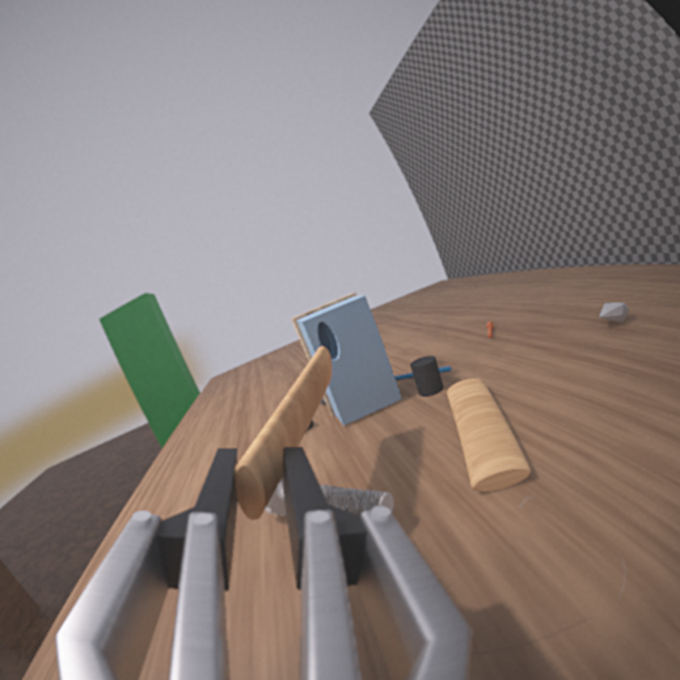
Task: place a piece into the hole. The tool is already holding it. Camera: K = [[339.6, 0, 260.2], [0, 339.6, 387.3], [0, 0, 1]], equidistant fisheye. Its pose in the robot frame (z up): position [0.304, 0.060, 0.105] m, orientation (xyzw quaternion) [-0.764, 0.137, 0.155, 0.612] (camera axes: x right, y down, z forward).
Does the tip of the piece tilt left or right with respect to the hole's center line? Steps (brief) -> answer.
Tip at (323,368)
50 mm back along its center line: (298,410)
If it were straight, that would be at (343,386)
The difference has a component of 41.6 px left
At about 2.14 px/mm, that's 41.6 / 2.14 = 19.4 mm
Its rear end leans asin(19.4 / 50) = 23° that way, so its tip points right
Final answer: Right

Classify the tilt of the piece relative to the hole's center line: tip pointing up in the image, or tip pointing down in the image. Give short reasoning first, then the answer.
Tip at (323,368)
50 mm back along its center line: (298,410)
If it were straight, that would be at (343,386)
The difference has a component of 26.5 px down in the image
At about 2.12 px/mm, that's 26.5 / 2.12 = 12.5 mm
Its rear end leans asin(12.5 / 50) = 14° that way, so its tip points up in the image
Final answer: Up

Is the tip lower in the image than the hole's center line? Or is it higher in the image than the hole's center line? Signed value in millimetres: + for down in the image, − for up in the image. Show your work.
Tip at (323,368), hole at (328,341)
Gap along the axis ≈ 42.6 mm
Pushed straight in, it lands at (311,358)
Its miss has a component of 18.0 px down in the image
Scale that way ≈ 1.39 px/mm
Offset = 18.0 / 1.39 = 12.9 mm
Final answer: +12.9

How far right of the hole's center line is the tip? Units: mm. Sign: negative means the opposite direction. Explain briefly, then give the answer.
Tip at (323,368), hole at (328,341)
Gap along the axis ≈ 42.6 mm
Pushed straight in, it lands at (311,358)
Its miss has a component of 16.0 px left
Scale that way ≈ 1.38 px/mm
Offset = 16.0 / 1.38 = 11.6 mm
Final answer: -11.6

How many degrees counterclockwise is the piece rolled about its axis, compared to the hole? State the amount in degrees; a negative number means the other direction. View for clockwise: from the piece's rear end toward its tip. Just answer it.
-23

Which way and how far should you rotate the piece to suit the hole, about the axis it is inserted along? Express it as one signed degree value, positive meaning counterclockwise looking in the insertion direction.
+23°

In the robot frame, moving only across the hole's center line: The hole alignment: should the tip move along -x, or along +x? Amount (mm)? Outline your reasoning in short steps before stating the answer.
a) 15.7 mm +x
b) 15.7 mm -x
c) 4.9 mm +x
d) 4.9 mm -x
Move right ≈ 11.6 mm, along [0.91, -0.01, -0.40]
Move down in the image ≈ -12.9 mm, along [-0.40, 0.00, -0.91]
x: 11.6 × 0.91 + -12.9 × -0.4 = 15.7 mm
Final answer: a

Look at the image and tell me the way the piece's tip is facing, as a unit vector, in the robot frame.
[0.47, 0.88, 0.07]

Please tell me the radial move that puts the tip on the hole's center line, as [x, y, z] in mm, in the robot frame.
[15.9, -0.2, 7.1]

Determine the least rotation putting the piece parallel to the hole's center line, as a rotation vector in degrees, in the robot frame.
[-4, 0, 27]

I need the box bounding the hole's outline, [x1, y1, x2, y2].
[317, 322, 338, 359]

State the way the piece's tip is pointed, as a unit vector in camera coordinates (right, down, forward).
[0.38, -0.44, 0.81]

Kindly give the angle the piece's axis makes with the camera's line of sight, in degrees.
27

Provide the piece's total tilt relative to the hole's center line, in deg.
27
